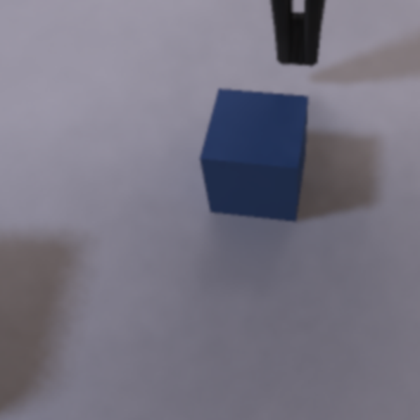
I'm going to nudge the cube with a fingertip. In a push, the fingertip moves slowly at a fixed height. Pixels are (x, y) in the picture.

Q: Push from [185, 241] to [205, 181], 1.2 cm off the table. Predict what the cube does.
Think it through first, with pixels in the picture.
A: In the picture, it goes mostly up.
The center of mass is at [257, 155]. Projected to the push's height, it's at [258, 160].
The push's line passes left of the center of mass.
Pushing up, left of the center of mass, turns it clockwise.
Answer: It slides, and turns clockwise by about 15° (seen from above).
